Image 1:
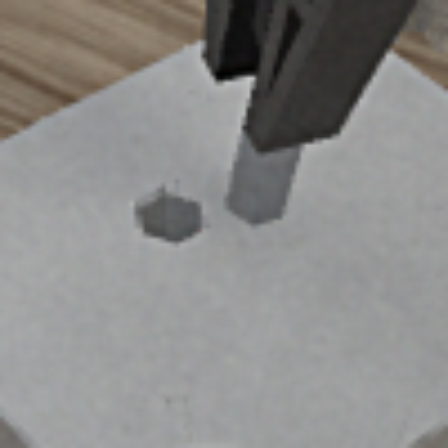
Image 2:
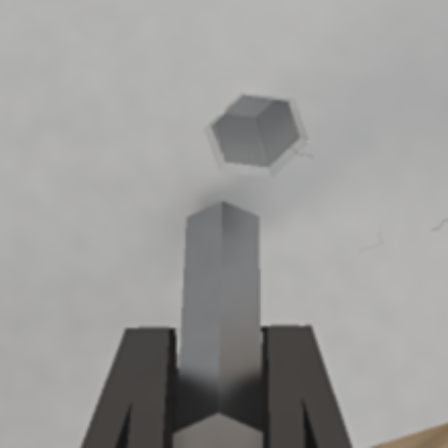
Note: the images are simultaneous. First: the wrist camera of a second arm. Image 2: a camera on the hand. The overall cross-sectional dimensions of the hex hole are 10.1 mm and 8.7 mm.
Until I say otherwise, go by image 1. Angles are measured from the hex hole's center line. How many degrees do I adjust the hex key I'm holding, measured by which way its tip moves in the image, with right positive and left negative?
7°
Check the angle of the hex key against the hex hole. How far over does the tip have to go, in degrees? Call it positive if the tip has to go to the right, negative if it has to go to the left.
+7°
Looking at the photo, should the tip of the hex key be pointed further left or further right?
It should be pointed further right.
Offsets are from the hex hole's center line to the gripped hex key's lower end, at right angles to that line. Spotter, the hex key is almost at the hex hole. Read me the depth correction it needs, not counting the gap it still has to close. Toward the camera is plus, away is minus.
+1.1 mm
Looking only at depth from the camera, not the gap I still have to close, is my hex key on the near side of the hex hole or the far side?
It's on the far side.
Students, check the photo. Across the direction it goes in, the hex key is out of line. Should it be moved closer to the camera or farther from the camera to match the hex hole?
Closer
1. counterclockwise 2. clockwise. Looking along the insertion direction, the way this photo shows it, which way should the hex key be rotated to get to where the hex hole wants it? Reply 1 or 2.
1
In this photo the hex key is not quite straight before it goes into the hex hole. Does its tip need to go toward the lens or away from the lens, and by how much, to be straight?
Toward the lens, 5°
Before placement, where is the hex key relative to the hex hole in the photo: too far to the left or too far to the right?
It's too far to the right.
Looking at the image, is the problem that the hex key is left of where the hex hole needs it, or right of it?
It's right of it.
